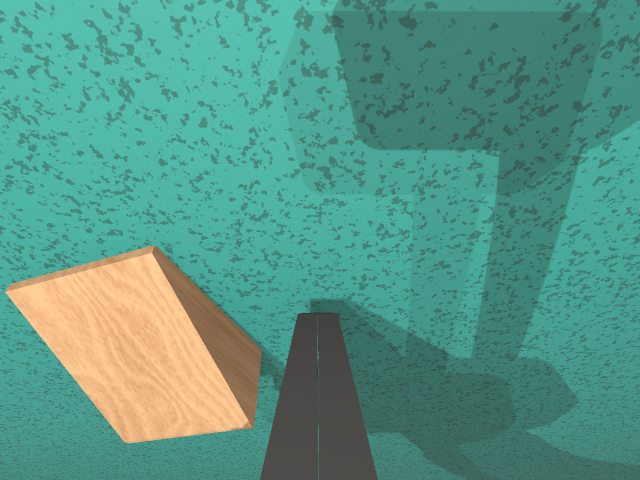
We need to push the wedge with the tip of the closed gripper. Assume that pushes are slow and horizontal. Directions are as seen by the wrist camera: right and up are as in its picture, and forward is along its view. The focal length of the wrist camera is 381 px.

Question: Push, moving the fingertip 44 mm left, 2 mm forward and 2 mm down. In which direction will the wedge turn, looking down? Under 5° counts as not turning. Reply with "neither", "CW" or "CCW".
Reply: CCW

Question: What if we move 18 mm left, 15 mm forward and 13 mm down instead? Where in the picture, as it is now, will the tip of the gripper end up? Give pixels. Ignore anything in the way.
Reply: [270, 348]

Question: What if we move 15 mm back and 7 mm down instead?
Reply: [317, 358]

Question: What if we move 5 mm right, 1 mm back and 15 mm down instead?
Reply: [333, 369]

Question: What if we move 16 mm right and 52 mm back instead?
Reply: [396, 381]
